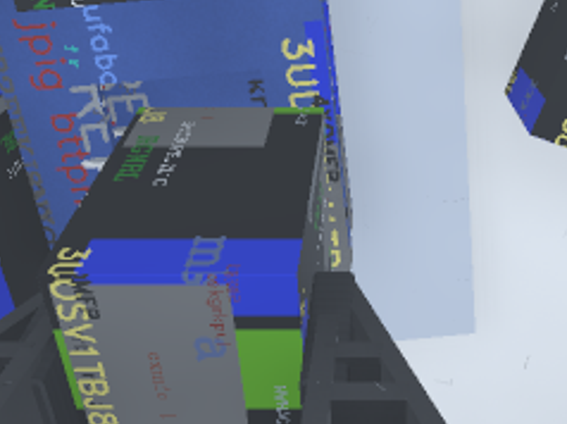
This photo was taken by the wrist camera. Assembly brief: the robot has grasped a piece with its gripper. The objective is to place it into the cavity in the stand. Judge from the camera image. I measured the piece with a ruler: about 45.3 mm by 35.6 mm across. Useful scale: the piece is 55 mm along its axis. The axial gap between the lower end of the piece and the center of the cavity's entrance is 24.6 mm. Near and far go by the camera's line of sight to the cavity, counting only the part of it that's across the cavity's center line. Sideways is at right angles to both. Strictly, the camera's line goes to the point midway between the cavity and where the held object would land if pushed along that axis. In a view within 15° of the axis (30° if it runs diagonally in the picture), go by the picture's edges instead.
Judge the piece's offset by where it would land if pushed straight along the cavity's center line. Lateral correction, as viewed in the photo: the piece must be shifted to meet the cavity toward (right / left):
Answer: Left
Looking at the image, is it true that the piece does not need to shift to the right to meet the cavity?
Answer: Yes
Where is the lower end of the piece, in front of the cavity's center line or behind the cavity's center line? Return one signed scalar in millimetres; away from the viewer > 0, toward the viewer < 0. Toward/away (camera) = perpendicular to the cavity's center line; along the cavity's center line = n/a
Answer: -7.3
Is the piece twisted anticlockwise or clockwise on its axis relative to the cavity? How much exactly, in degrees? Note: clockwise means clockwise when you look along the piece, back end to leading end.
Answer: Clockwise, 5 degrees
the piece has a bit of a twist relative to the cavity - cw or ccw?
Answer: cw
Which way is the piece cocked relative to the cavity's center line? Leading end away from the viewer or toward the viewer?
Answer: Toward
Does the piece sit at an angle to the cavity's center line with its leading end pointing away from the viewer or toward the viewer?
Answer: Toward
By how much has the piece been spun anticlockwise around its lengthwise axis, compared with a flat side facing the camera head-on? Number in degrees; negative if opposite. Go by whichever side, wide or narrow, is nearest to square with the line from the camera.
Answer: 19
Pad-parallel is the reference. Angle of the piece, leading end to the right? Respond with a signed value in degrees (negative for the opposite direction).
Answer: 0
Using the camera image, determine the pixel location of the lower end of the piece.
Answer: (243, 208)
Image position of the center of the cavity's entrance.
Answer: (198, 174)
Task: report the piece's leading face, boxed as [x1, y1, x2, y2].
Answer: [139, 107, 333, 295]
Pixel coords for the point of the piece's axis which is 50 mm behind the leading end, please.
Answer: (196, 371)
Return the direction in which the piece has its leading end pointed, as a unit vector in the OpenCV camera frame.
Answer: [0.00, -0.56, 0.83]
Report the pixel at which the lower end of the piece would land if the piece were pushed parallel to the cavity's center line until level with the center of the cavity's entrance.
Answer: (256, 166)
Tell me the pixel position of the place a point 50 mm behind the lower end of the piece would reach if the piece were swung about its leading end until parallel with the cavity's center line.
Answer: (204, 338)
